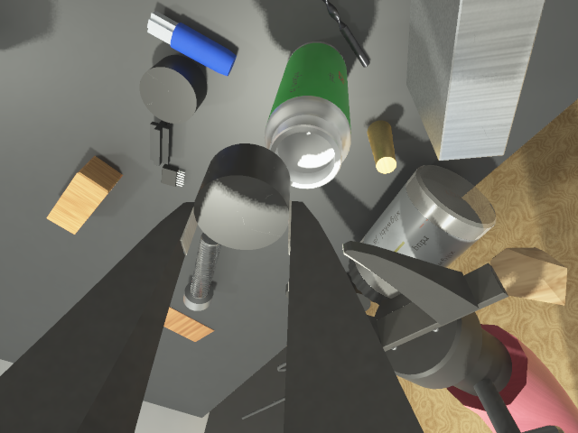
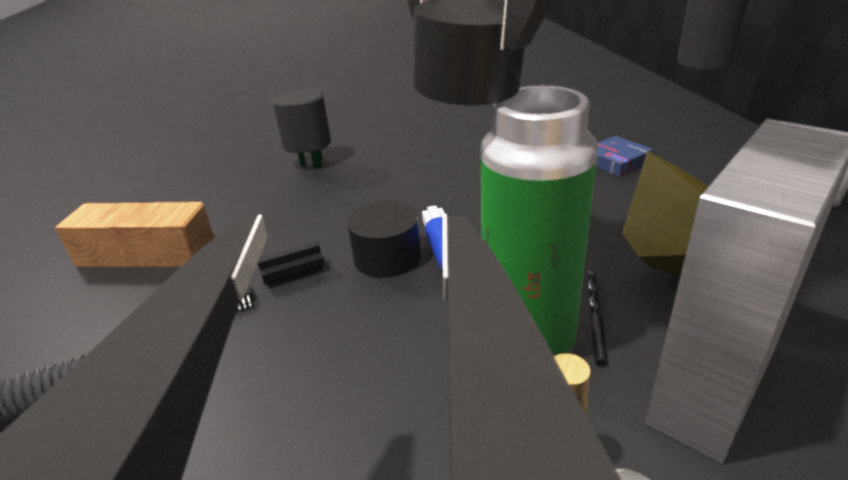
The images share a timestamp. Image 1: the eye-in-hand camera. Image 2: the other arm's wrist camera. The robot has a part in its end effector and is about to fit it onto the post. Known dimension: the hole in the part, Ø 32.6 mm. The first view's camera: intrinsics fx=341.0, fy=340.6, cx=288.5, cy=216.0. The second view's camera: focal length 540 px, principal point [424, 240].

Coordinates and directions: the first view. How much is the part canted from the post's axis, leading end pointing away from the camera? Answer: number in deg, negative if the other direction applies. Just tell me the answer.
3.3

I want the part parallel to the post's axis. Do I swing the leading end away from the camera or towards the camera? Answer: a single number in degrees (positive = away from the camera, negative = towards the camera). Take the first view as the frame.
-3.3
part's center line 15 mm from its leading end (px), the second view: [469, 41]

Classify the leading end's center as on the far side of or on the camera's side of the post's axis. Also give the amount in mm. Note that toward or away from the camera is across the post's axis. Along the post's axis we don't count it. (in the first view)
16 mm to the far side

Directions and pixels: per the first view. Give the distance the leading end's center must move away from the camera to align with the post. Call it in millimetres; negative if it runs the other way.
-16
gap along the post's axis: 3 mm
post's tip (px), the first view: [304, 159]
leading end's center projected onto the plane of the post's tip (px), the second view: [466, 93]
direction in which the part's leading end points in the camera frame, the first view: [0.02, -0.63, 0.78]
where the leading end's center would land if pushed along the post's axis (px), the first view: [250, 177]
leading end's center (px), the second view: [466, 85]
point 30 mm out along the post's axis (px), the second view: [545, 2]

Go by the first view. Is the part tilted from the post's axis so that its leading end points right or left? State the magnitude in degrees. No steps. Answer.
4.1° left

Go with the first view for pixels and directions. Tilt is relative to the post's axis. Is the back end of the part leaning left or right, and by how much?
Right, 4.1°
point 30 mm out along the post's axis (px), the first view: [298, 204]
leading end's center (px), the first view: [248, 180]
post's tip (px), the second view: [540, 100]

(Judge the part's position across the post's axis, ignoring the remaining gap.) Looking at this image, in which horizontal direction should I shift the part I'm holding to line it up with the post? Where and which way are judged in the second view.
To the right.

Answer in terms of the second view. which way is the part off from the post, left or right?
left

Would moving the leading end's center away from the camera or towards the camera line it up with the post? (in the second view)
towards

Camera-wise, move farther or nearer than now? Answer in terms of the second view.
Nearer
